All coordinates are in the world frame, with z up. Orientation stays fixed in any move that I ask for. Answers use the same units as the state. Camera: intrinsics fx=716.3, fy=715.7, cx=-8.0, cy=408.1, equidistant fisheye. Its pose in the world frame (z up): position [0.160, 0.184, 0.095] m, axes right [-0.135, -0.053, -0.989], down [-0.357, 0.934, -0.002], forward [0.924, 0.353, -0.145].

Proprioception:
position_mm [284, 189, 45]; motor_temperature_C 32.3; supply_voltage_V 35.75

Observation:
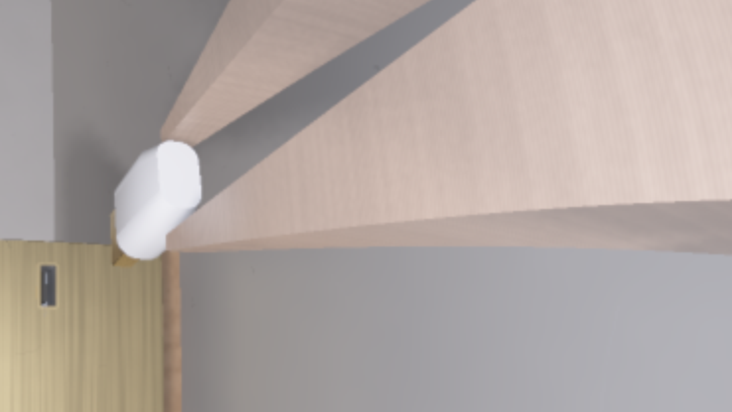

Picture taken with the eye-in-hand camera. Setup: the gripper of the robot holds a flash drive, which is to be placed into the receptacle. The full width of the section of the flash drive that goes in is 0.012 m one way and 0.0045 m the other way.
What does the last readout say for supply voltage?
35.75 V

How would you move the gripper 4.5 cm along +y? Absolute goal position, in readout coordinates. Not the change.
[284, 234, 45]
